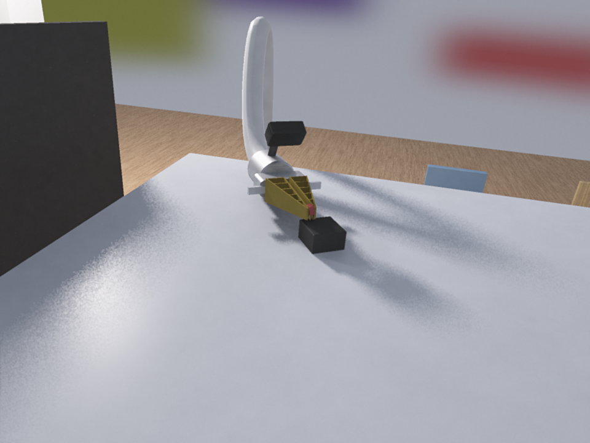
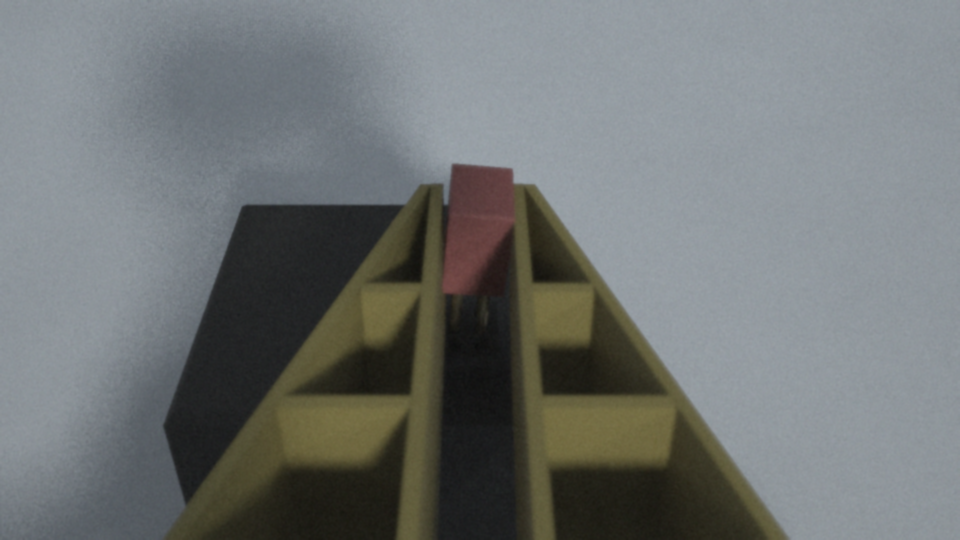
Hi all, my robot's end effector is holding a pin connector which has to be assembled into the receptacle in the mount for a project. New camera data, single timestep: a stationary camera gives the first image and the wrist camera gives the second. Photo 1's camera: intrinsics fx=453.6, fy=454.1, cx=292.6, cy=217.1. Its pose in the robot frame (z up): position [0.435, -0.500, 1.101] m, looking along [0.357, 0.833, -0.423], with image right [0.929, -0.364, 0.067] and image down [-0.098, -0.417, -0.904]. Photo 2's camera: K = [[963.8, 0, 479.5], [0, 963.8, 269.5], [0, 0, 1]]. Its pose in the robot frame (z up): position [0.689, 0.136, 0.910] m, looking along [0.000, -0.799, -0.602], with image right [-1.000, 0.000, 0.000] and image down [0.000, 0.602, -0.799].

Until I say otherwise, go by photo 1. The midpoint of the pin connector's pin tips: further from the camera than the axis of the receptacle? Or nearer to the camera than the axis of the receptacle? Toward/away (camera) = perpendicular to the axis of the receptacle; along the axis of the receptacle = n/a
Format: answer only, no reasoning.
Nearer
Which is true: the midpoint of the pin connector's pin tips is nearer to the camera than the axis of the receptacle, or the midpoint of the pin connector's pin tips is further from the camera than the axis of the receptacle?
Nearer
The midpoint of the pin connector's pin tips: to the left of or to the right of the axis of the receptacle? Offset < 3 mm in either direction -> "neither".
neither
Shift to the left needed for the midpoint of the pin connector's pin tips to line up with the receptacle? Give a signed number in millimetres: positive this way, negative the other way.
0.3
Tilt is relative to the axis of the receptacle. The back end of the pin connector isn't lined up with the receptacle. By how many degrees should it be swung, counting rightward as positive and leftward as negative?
+6°
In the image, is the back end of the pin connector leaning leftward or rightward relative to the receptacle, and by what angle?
Leftward, 6°
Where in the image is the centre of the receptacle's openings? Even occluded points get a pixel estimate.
(310, 219)
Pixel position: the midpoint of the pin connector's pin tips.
(310, 218)
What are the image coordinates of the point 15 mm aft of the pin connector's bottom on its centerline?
(310, 209)
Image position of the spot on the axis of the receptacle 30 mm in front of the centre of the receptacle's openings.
(311, 200)
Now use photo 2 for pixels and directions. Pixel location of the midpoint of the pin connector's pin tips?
(467, 312)
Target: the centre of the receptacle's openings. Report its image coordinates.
(467, 328)
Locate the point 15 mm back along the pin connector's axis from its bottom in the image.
(478, 225)
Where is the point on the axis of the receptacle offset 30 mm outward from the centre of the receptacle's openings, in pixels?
(465, 138)
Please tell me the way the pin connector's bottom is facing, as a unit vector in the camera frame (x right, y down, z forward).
[-0.10, 0.77, 0.63]
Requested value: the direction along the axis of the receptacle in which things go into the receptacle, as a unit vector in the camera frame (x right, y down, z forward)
[0.00, 0.80, 0.60]
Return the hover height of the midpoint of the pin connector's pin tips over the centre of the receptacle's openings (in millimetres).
2.3
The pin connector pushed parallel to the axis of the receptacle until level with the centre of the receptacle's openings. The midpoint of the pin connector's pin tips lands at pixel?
(467, 325)
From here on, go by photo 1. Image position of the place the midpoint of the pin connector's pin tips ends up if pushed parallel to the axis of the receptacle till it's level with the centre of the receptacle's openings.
(310, 220)
